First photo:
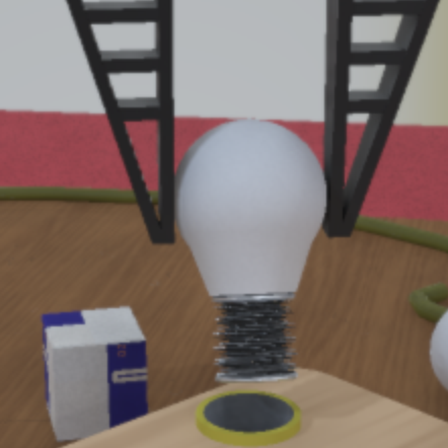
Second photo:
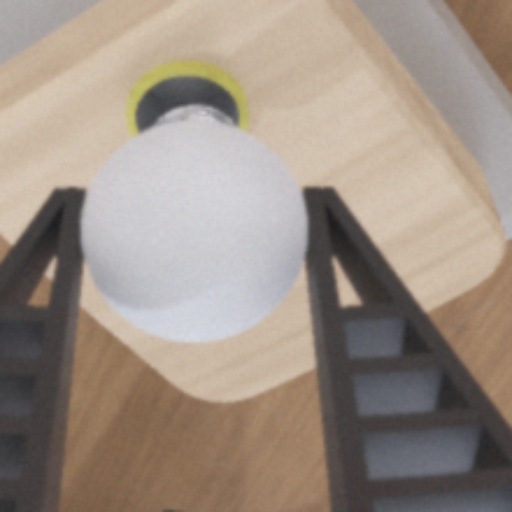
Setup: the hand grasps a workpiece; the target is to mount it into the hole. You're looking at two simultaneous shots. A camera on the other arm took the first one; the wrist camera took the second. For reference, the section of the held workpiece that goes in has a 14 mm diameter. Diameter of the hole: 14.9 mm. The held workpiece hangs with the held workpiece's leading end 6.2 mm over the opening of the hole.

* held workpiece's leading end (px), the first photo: (256, 380)
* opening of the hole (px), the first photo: (248, 412)
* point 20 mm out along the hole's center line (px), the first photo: (249, 298)
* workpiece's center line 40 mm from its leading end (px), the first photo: (245, 133)
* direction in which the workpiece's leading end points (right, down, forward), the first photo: [0.04, 1.00, 0.01]
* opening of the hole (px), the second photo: (187, 118)
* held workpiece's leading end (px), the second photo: (195, 151)
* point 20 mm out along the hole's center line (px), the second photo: (186, 210)
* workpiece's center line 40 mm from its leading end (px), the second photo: (193, 268)
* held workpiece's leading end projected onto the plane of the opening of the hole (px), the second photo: (195, 124)
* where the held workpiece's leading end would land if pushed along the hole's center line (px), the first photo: (256, 414)
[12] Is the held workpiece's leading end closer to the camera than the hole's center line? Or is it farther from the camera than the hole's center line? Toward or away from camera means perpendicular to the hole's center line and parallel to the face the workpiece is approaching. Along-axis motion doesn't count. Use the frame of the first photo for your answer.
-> closer
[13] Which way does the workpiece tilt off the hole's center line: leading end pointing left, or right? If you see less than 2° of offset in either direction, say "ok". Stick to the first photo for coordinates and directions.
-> right
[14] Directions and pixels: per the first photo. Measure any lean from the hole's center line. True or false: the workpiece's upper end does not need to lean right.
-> false
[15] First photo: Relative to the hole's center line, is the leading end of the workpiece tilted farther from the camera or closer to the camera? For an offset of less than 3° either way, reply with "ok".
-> closer
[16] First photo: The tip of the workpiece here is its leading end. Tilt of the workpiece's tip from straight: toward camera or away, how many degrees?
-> Toward, 20°
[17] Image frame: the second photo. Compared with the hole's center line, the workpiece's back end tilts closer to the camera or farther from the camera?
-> closer
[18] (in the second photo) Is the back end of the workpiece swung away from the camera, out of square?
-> No
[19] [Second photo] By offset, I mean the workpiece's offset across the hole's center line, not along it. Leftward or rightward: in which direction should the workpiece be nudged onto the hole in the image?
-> Leftward
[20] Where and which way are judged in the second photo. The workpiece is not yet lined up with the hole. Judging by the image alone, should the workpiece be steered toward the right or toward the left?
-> Toward the left
